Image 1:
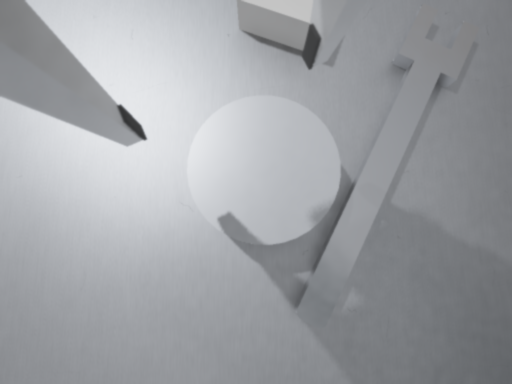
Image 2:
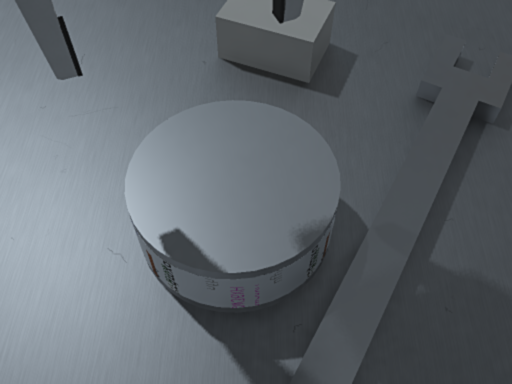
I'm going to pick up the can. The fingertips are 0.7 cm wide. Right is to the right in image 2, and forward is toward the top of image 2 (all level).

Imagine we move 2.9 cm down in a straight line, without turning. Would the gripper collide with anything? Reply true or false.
false
